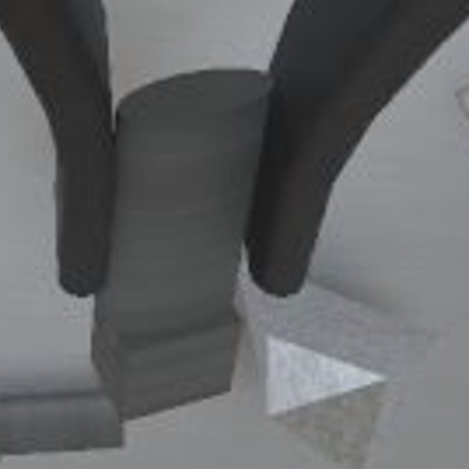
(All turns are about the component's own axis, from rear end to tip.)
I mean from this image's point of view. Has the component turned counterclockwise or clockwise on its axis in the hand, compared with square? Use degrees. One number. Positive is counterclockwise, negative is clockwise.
19
